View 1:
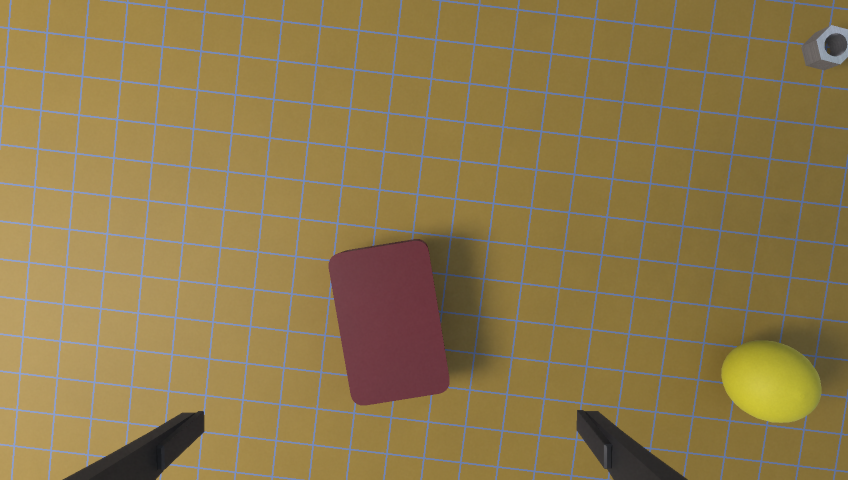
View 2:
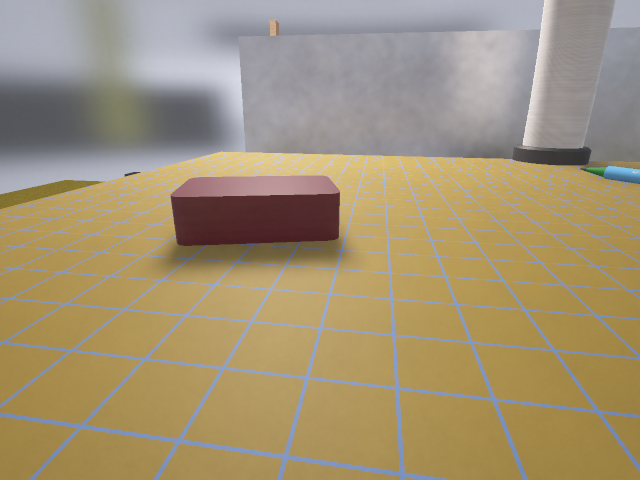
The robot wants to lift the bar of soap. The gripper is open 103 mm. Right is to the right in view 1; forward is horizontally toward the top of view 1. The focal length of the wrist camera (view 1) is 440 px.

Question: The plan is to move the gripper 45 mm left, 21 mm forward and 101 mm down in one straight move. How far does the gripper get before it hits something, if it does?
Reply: All the way
